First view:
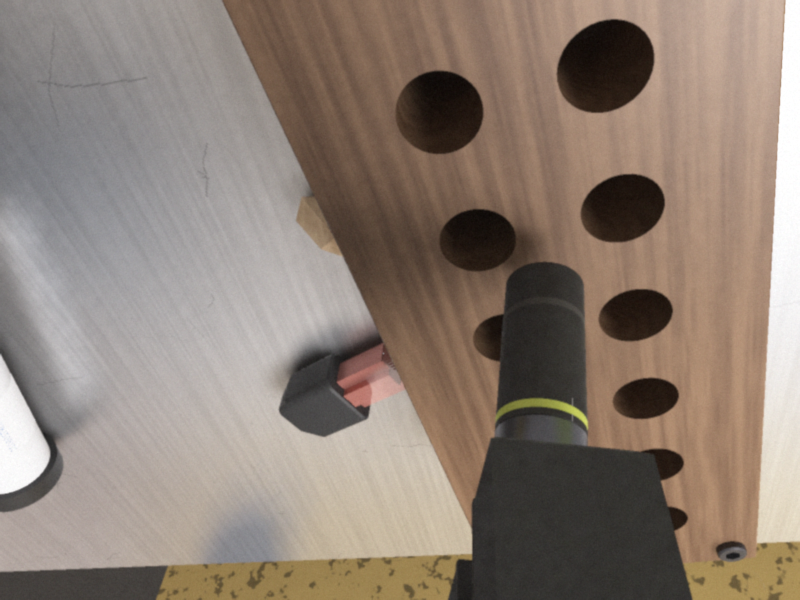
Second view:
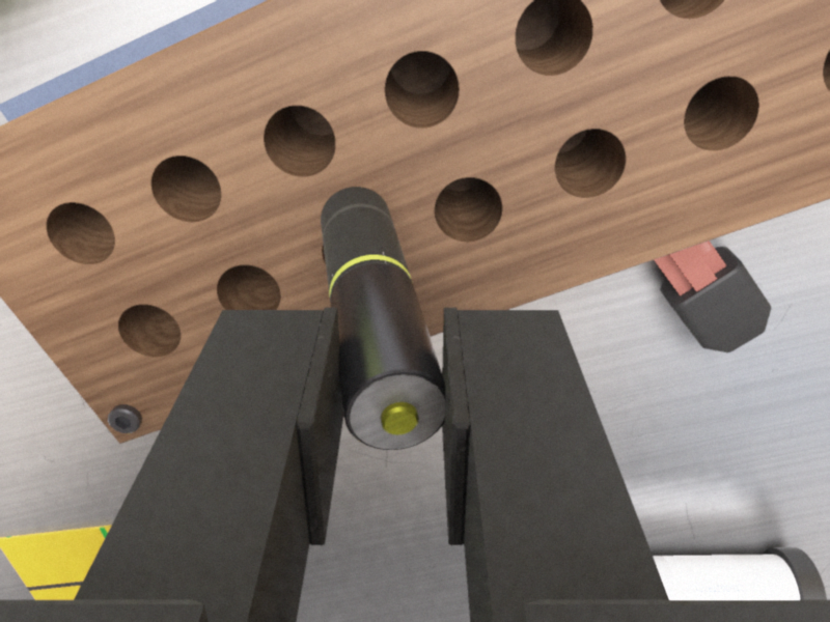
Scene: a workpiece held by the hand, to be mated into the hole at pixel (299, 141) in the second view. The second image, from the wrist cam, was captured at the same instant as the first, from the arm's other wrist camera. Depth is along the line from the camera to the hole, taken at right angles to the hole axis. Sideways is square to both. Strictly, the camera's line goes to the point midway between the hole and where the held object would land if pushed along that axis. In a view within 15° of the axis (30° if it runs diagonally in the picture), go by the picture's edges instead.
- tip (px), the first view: [544, 286]
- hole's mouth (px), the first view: [622, 209]
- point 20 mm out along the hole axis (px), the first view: [655, 305]
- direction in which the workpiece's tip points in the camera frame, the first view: [0.16, -0.76, 0.62]
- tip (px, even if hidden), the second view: [355, 217]
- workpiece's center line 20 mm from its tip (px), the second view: [370, 286]
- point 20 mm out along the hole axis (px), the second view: [276, 184]
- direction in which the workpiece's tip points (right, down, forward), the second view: [-0.17, -0.56, 0.81]
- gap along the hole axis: 7 mm
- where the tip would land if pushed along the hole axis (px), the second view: [358, 200]
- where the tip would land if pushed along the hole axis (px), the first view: [539, 253]

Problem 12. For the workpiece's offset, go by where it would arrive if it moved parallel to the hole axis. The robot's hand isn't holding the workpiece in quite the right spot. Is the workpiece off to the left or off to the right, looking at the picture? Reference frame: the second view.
It's off to the right.

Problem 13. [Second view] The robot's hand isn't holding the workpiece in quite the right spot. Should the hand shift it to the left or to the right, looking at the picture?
It should shift it to the left.

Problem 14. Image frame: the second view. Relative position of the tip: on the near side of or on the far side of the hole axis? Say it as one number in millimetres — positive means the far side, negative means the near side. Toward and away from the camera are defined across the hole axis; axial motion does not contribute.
5

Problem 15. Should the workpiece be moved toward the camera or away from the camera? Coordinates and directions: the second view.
toward the camera

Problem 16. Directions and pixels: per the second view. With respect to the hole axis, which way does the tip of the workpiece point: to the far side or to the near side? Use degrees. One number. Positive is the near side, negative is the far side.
0

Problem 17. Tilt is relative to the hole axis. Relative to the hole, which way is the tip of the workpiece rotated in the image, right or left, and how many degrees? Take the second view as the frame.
Left, 11 degrees

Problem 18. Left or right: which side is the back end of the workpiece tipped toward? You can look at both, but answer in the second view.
Right
